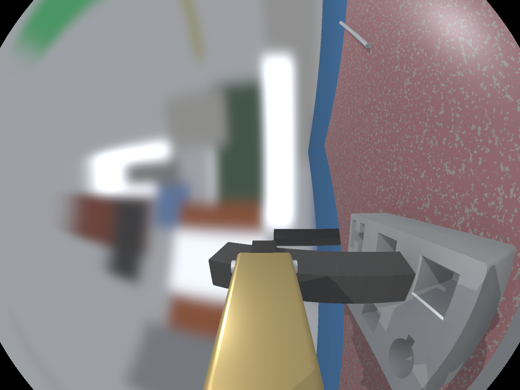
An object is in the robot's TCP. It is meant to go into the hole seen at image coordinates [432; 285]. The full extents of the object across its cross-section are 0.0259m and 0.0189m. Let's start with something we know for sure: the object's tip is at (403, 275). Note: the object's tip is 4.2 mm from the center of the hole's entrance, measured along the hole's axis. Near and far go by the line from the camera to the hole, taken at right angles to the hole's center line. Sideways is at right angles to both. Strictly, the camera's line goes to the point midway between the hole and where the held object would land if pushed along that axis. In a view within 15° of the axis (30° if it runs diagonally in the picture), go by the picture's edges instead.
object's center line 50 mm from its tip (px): (325, 275)
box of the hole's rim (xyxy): [412, 256, 458, 317]
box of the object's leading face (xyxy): [394, 252, 415, 298]
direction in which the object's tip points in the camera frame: [0.95, 0.03, -0.30]
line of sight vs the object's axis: 62°
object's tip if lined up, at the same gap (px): (427, 287)
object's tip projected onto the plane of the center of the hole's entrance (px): (408, 273)
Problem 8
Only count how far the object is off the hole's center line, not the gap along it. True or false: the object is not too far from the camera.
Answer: False
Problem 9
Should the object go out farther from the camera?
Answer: No
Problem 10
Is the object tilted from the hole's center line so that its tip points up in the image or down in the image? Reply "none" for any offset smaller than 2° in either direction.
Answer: down
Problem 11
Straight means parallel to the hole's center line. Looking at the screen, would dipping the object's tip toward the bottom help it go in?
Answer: No
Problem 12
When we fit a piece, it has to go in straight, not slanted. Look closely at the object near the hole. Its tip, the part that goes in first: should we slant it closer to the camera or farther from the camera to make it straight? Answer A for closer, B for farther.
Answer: B
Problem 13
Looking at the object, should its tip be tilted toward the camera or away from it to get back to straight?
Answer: away
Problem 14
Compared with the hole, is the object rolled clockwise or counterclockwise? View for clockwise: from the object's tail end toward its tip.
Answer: clockwise
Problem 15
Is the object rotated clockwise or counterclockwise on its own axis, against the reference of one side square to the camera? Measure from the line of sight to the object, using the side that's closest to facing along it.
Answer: clockwise
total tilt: 12°
